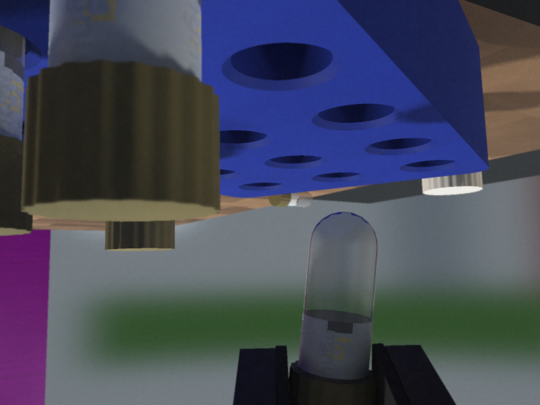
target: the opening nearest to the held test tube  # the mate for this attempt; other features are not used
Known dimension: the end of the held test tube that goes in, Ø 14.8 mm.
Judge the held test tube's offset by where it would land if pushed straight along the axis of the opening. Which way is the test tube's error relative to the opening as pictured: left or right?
Left
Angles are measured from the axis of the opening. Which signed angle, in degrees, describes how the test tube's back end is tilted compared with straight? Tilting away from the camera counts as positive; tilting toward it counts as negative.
+3°
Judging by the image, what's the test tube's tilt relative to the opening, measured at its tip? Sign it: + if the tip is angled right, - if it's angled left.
7°
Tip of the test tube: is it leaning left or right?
Right.
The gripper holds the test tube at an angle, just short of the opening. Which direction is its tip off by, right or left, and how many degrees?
Right, 7 degrees
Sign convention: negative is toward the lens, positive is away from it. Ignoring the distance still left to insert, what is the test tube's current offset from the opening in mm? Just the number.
3.5
